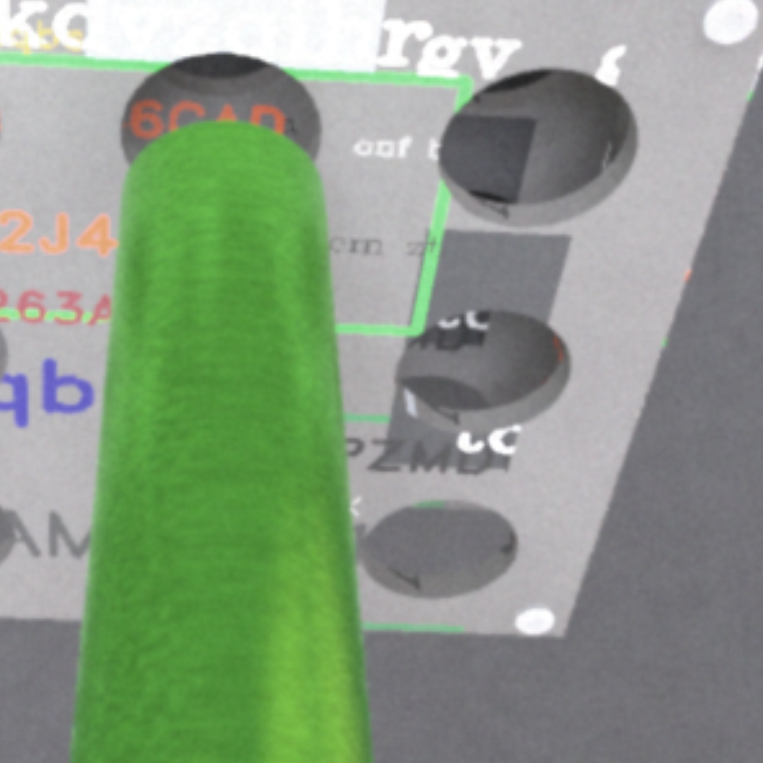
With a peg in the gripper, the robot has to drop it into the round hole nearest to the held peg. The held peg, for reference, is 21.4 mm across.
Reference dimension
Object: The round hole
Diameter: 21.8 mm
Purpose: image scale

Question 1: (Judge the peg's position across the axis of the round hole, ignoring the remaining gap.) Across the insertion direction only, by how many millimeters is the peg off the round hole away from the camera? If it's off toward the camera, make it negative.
+2.8 mm
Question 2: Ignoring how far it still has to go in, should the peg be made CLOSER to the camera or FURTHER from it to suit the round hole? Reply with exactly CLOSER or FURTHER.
CLOSER
